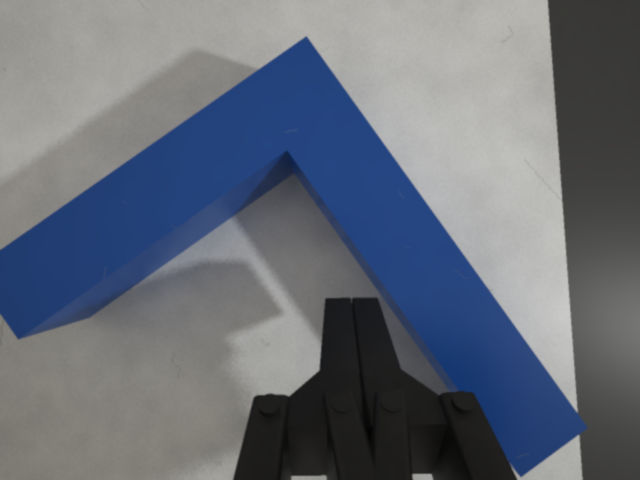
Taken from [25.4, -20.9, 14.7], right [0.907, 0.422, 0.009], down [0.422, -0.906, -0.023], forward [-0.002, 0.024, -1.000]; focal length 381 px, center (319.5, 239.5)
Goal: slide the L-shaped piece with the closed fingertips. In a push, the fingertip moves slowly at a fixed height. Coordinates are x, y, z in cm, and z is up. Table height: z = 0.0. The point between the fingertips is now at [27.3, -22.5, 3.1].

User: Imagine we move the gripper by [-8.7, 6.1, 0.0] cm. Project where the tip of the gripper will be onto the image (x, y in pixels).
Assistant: [176, 24]

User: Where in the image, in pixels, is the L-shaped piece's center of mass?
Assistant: [301, 238]

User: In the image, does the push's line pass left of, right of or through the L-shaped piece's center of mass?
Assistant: Through it

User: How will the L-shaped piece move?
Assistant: It slides along with almost no turn.

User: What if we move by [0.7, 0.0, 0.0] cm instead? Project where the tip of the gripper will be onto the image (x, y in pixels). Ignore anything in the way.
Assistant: [372, 333]

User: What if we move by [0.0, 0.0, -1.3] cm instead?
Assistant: [346, 315]

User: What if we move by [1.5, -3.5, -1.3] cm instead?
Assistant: [344, 428]

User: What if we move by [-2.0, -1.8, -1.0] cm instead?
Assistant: [271, 341]

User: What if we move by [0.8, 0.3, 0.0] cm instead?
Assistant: [376, 324]
